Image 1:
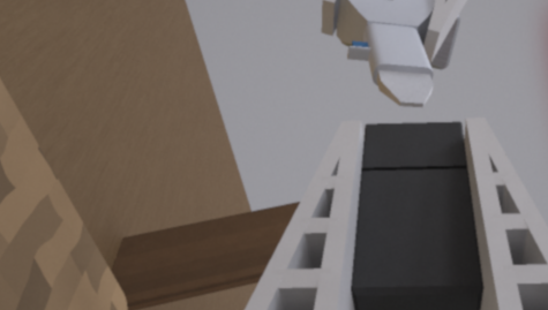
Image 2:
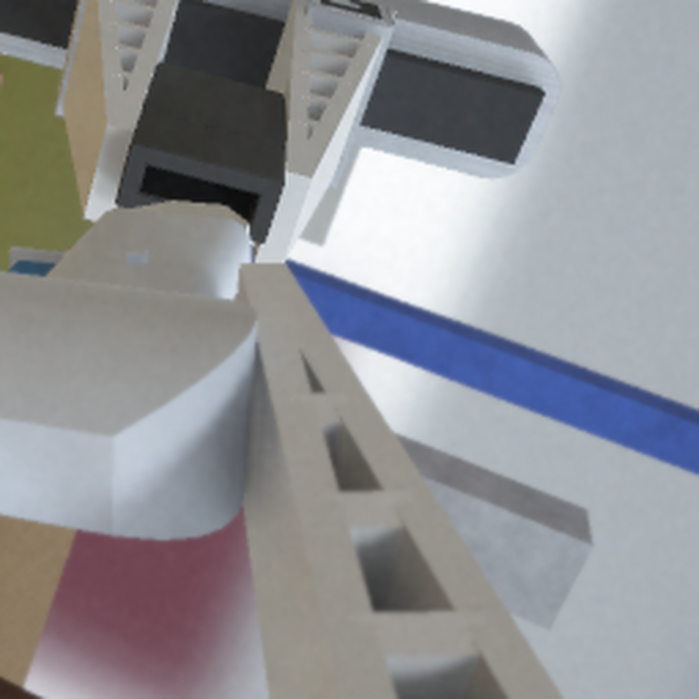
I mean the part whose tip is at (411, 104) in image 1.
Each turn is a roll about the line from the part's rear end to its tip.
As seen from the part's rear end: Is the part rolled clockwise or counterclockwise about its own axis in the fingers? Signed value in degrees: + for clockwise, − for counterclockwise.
1

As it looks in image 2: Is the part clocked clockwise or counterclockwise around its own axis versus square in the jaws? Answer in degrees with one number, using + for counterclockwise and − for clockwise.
-1
